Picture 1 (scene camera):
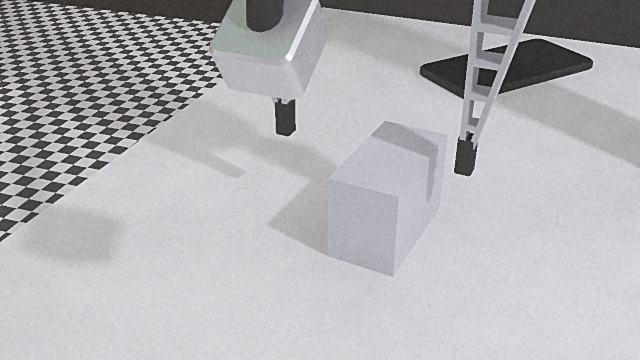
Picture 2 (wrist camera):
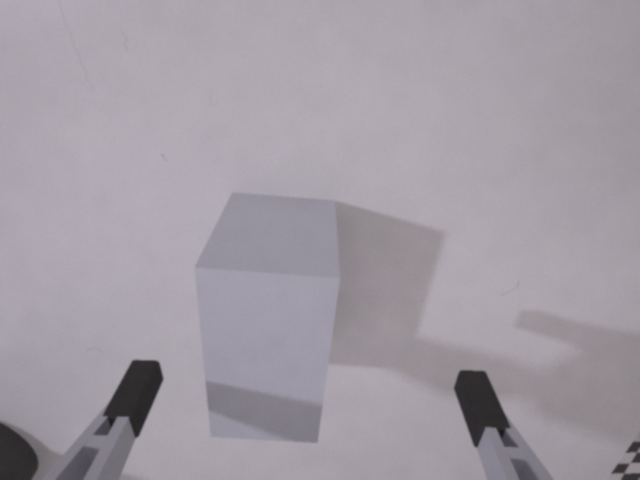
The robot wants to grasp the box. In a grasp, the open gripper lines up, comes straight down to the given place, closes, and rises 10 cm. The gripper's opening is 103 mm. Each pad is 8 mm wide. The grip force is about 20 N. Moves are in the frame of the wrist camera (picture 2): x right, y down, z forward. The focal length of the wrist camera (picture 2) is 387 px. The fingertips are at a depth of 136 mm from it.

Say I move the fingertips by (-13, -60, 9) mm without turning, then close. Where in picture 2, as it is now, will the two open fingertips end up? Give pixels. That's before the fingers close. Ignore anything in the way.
(137, 200) and (412, 210)

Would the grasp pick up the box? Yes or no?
Yes

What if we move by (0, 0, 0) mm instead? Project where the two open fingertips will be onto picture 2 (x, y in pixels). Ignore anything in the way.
(162, 370) and (455, 379)

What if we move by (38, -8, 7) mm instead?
(273, 342) and (550, 351)
